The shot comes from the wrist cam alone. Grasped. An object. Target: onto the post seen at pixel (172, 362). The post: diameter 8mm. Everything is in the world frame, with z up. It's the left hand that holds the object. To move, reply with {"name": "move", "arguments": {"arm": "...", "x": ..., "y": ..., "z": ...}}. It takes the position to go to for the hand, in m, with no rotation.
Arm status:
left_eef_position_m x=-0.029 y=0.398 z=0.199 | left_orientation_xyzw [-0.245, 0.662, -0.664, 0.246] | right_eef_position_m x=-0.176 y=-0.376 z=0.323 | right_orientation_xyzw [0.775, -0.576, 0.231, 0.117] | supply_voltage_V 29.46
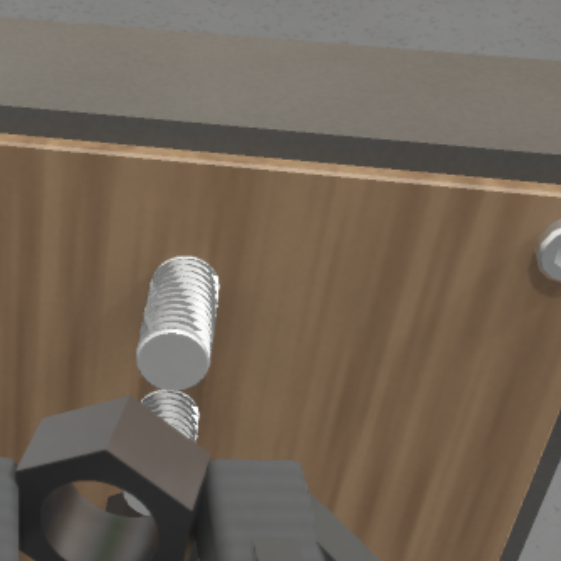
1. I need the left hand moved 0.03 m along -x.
{"name": "move", "arguments": {"arm": "left", "x": -0.059, "y": 0.398, "z": 0.199}}
